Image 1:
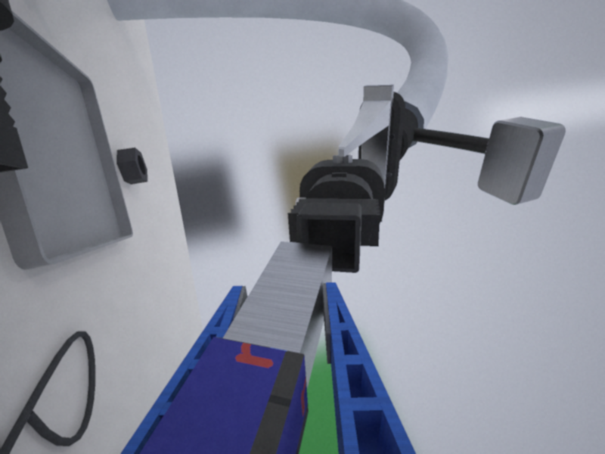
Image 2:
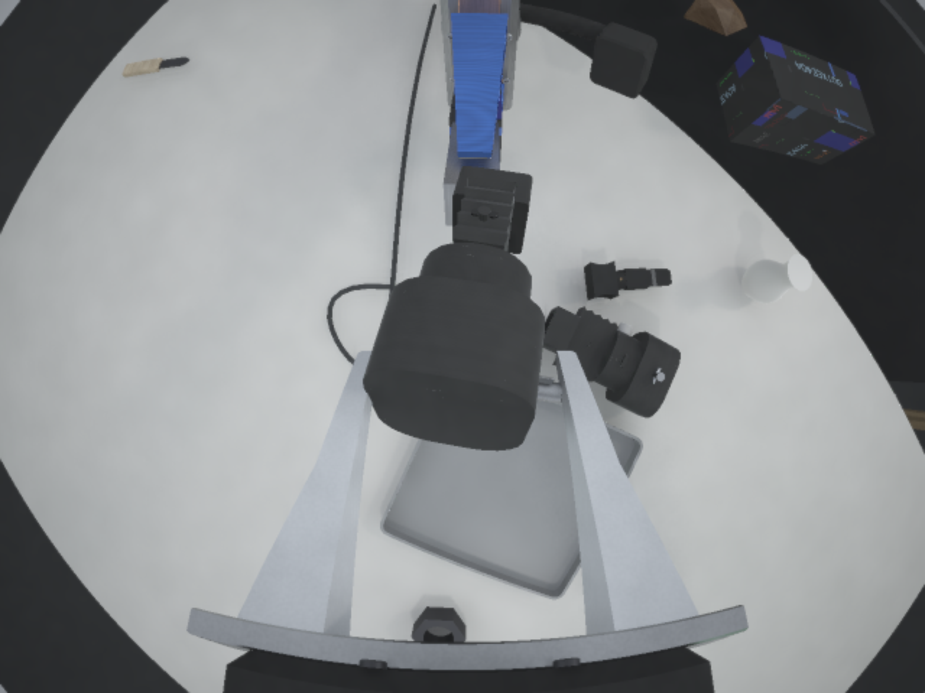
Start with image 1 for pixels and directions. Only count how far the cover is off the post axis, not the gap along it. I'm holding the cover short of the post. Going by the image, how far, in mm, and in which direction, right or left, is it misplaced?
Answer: 6 mm, right
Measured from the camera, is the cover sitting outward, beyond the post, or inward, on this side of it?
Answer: Inward
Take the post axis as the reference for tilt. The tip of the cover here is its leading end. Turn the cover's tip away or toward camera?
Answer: away
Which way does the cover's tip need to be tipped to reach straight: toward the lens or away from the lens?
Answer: Away from the lens, by 8.0°.
